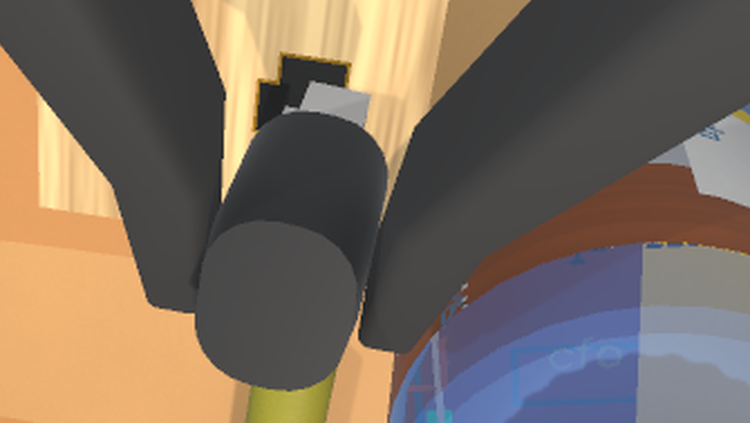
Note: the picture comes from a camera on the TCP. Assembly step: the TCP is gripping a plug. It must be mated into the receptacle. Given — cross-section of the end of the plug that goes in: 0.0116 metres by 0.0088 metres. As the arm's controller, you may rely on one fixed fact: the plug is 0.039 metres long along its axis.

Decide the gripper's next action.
Turn the plug 3 degrees anticlockwise, as seen from its tail end. Shift the plug 0.003 m to the left. Then slide it straight in.
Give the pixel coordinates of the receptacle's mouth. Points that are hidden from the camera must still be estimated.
(308, 113)
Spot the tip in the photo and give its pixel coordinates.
(331, 137)
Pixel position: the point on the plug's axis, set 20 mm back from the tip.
(305, 215)
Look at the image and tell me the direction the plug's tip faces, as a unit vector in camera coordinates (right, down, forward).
[0.16, -0.58, 0.80]
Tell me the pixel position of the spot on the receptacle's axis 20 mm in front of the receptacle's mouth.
(286, 190)
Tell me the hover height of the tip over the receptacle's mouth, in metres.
0.006
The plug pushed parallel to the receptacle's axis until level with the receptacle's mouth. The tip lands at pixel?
(336, 118)
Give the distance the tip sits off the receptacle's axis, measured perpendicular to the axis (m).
0.003
